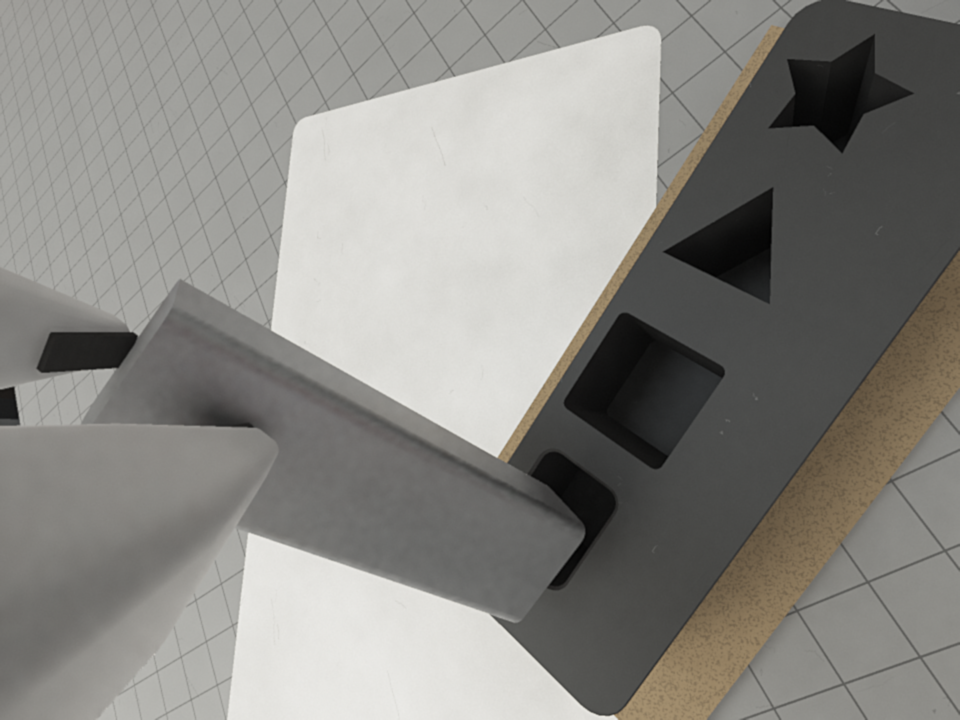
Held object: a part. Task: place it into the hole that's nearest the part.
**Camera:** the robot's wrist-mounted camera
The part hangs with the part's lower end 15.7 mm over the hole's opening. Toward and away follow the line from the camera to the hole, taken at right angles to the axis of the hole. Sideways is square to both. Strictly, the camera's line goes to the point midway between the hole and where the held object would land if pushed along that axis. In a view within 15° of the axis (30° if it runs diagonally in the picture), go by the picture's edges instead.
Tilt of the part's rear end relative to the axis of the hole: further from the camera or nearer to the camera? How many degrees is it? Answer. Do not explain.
further, 11 degrees
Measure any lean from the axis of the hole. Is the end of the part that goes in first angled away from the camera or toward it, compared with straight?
toward
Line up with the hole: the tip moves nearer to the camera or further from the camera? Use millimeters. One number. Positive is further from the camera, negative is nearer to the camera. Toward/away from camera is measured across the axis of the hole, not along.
-4.8
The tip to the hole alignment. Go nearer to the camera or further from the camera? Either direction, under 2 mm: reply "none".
nearer
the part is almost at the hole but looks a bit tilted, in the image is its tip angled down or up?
its tip is angled down.
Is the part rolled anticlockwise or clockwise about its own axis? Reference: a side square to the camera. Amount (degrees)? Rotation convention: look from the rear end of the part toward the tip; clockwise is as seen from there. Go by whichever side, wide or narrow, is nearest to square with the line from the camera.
clockwise, 22 degrees
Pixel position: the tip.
[529, 549]
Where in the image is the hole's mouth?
[553, 518]
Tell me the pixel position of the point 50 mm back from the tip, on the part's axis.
[400, 491]
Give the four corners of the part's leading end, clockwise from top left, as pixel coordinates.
[542, 480], [589, 530], [515, 628], [477, 566]
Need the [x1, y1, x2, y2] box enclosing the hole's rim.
[491, 445, 621, 594]
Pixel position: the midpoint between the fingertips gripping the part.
[185, 393]
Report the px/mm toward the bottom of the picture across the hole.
3.2
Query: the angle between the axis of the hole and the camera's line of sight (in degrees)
21 degrees
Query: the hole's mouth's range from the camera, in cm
18.7 cm
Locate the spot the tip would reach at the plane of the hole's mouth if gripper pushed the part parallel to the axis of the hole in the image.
[547, 541]
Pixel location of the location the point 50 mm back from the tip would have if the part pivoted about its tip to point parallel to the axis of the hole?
[443, 589]
